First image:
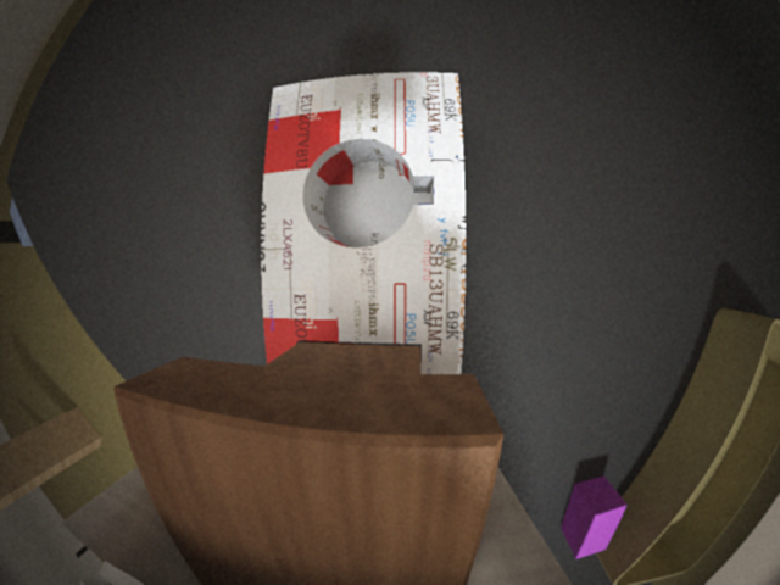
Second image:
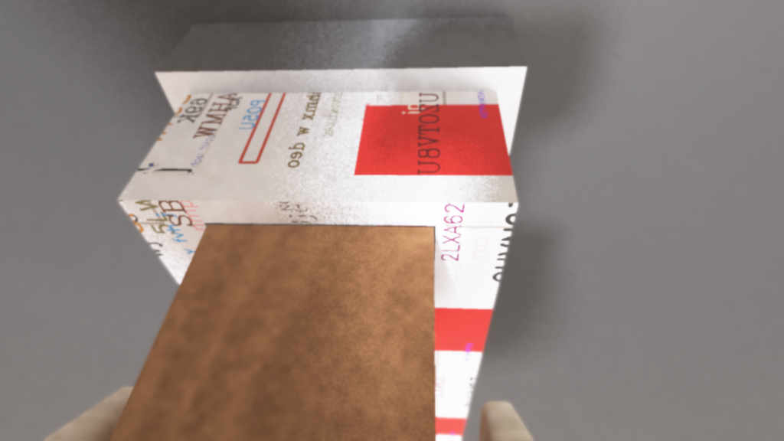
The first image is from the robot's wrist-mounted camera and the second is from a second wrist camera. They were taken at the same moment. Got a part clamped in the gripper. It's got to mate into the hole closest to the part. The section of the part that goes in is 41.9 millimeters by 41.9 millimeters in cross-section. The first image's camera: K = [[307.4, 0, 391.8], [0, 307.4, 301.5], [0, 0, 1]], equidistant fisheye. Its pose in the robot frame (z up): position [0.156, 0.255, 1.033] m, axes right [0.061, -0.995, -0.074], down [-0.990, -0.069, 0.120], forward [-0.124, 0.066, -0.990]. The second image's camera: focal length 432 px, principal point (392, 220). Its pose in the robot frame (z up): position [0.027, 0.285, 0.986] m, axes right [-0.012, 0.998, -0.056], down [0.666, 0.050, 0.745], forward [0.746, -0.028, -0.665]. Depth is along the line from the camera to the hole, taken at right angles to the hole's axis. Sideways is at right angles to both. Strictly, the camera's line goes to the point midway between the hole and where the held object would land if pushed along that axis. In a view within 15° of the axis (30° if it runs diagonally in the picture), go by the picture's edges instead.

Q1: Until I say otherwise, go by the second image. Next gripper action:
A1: It's lined up and straight, so slide it straight in.
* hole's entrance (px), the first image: (359, 400)
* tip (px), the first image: (359, 401)
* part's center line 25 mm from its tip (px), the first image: (343, 437)
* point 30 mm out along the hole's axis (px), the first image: (340, 446)
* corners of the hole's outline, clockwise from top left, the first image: (298, 339), (421, 343), (418, 452), (308, 444)
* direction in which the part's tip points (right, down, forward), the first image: [0.07, -0.12, 0.99]
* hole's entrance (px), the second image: (334, 288)
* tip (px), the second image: (334, 288)
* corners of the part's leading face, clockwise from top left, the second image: (207, 224), (433, 227), (429, 336), (266, 331)
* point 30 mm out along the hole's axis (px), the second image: (309, 436)
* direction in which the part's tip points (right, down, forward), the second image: [0.06, -0.74, 0.67]
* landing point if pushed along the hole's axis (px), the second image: (335, 288)
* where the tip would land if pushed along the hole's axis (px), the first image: (359, 400)
